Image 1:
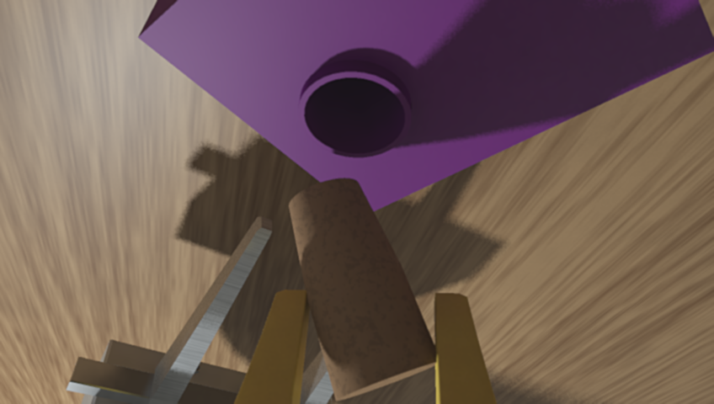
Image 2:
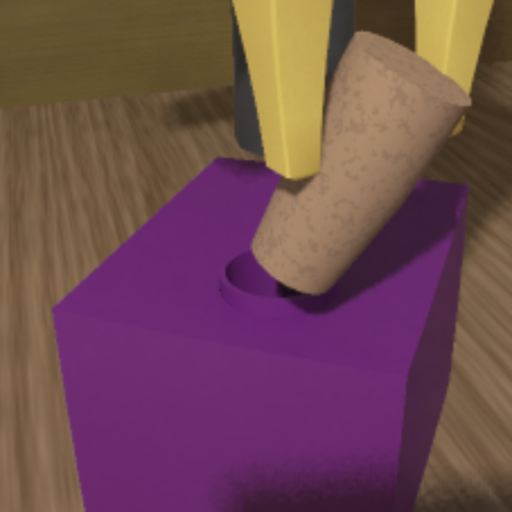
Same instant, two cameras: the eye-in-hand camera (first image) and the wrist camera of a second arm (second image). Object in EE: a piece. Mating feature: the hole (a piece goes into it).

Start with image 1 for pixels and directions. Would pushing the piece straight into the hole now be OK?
No. Tilt the piece's tail end 24° left and 16° toward the camera, pivoting on its tip. Shift the piece 4.8 mm right and 15.5 mm toward the camera. Then guide it straight in.

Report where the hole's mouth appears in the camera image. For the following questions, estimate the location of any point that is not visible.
[354, 118]

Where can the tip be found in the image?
[324, 196]

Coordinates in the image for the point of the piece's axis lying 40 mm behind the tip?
[384, 366]

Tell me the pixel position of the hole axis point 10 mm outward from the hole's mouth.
[351, 150]

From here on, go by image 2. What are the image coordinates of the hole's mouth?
[279, 270]

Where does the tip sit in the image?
[292, 263]

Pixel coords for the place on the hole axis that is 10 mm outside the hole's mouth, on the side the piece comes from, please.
[278, 227]

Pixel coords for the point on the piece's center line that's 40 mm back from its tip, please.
[404, 82]

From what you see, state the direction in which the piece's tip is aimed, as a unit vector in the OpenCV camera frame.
[-0.45, 0.81, 0.37]

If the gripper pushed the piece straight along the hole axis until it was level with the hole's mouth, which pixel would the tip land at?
[292, 310]

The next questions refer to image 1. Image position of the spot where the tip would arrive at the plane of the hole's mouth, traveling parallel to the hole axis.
[328, 163]

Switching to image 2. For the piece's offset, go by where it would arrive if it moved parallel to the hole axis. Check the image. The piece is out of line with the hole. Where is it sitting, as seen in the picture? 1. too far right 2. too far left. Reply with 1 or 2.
1
